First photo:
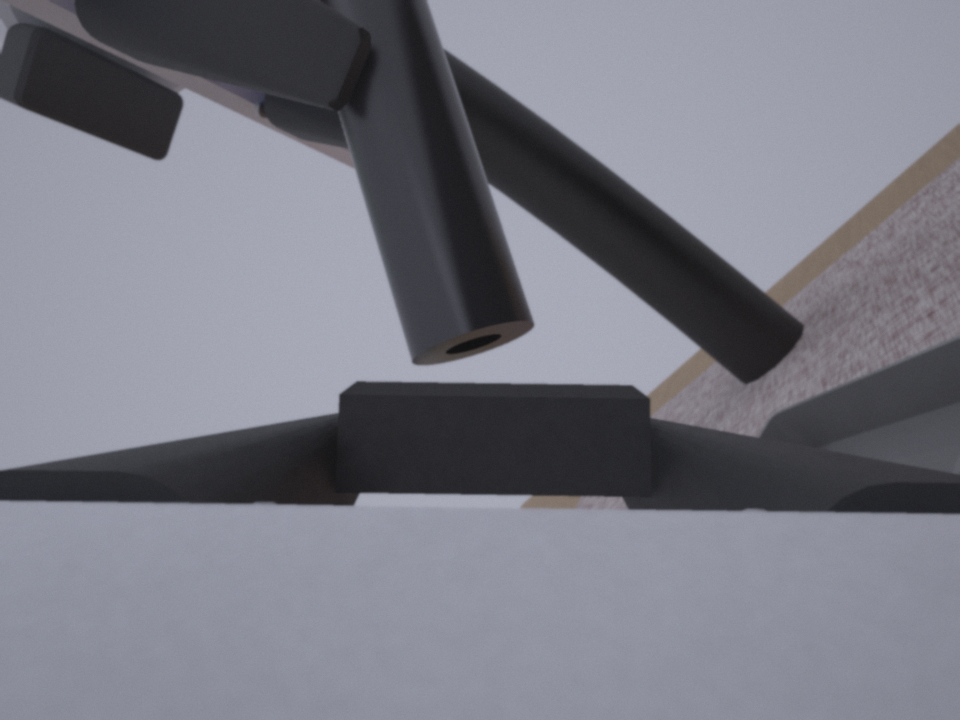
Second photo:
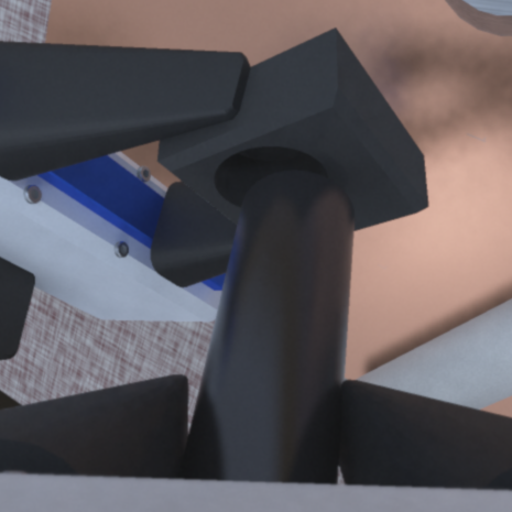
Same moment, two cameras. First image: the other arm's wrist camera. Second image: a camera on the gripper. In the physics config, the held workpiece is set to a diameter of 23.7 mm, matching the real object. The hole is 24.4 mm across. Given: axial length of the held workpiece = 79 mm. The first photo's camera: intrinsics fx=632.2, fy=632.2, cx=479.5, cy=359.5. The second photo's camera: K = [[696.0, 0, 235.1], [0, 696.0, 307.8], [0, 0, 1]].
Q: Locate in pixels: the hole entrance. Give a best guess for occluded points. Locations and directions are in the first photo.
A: [454, 388]
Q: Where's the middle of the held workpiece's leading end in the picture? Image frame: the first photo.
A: [473, 344]
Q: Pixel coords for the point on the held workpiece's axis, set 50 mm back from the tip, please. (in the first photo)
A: [399, 107]
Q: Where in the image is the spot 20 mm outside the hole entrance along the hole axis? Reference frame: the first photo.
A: [456, 277]
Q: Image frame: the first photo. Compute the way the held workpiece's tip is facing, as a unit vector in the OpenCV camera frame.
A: [0.30, 0.94, -0.16]
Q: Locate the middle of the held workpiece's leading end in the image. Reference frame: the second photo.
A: [297, 216]
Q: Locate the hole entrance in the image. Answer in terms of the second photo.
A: [270, 182]
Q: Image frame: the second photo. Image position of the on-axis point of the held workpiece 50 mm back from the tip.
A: [267, 418]
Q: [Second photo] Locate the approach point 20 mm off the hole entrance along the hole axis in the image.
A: [269, 264]
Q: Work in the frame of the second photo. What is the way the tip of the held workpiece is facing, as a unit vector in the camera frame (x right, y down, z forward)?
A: [0.16, -0.74, 0.66]
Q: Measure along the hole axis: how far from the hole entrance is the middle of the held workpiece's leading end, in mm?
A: 8.4 mm
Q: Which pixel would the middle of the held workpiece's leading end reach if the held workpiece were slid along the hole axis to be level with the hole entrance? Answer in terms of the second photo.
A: [297, 182]
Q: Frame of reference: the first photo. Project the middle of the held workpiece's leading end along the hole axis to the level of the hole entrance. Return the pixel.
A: [473, 389]
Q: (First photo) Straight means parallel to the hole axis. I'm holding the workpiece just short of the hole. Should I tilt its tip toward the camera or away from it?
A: Away from the camera.
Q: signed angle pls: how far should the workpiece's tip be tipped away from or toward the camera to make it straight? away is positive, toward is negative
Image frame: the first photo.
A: +4°
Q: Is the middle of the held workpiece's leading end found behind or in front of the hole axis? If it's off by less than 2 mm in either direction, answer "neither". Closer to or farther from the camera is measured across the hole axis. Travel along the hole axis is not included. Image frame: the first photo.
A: Behind
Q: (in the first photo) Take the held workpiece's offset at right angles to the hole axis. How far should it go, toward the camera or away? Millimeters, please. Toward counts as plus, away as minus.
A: +4.6 mm
